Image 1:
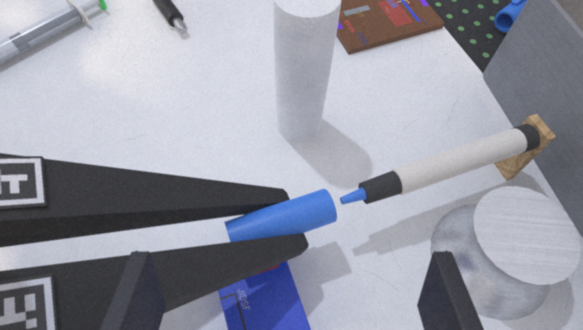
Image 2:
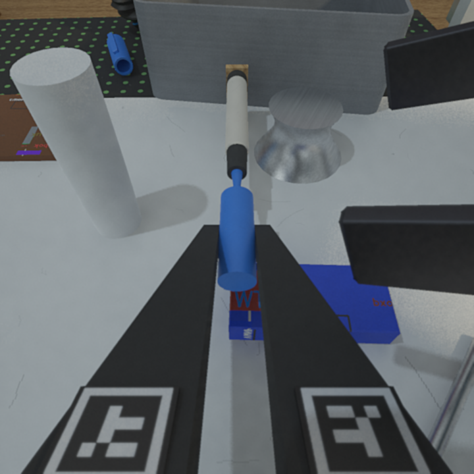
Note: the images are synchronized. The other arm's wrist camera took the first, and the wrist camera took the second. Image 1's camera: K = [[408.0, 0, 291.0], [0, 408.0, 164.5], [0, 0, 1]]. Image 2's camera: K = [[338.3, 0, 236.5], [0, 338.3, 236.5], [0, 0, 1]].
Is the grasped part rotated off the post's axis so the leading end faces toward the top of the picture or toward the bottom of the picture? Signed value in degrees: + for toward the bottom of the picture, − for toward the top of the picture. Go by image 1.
0

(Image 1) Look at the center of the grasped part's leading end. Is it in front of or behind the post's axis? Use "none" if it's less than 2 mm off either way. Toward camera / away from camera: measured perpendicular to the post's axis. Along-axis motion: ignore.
none

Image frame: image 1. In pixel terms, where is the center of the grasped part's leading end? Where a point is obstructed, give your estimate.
(329, 204)

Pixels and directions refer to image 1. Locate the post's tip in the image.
(341, 201)

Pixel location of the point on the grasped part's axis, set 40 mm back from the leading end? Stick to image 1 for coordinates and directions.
(232, 238)

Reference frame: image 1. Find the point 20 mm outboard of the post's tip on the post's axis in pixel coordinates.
(294, 217)

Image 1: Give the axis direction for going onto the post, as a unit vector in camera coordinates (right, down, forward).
[0.93, -0.29, 0.20]

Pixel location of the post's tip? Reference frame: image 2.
(237, 189)

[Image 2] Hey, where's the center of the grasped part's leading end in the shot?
(236, 197)

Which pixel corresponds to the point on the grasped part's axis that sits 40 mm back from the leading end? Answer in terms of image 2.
(237, 279)

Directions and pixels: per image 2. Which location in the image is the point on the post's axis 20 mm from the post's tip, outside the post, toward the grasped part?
(237, 224)

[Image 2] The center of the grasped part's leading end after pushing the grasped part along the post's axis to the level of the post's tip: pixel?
(236, 189)

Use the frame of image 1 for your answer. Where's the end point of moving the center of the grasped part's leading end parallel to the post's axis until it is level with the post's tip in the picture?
(341, 201)
